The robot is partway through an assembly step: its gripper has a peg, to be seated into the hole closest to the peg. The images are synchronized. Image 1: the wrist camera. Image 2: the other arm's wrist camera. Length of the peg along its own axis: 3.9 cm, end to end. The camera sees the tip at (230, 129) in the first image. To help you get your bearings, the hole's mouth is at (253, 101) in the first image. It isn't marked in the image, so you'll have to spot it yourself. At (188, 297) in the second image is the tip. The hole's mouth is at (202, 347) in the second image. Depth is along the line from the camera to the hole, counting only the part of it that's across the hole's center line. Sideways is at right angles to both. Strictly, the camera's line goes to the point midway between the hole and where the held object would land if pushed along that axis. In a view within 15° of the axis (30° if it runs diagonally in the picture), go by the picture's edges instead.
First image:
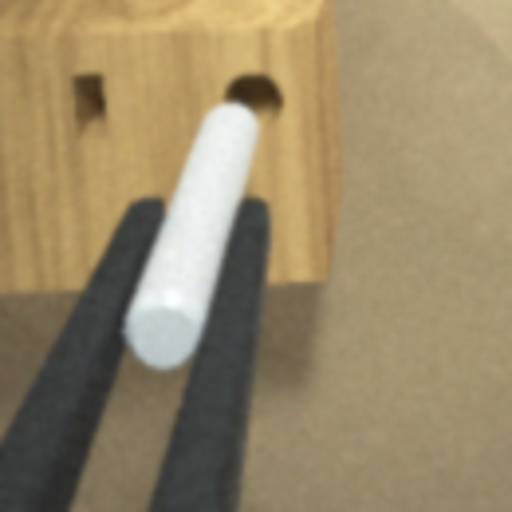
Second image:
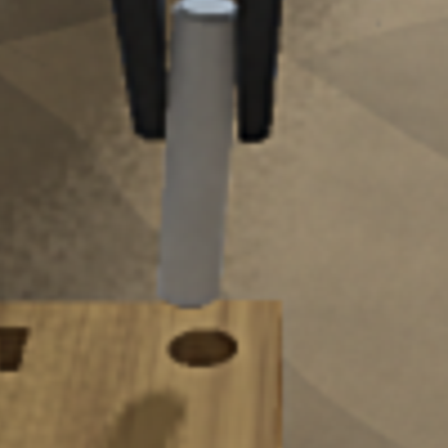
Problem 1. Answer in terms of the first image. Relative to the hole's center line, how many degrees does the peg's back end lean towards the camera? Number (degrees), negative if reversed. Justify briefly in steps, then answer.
If it were straight, the peg would be seen about 32° from end-on
It's seen about 29° from end-on
Its back end leans 32 - 29 = 3° nearer to the camera, so its tip points further from the camera
=> 3
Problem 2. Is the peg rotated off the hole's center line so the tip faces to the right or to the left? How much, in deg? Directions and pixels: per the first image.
3 degrees left
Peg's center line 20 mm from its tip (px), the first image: (202, 217)
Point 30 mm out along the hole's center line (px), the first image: (197, 239)
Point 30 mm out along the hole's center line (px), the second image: (198, 134)
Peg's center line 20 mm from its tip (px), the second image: (198, 151)
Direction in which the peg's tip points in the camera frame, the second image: [-0.13, 0.92, 0.38]
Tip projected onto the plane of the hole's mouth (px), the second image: (189, 347)
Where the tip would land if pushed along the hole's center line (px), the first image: (242, 101)
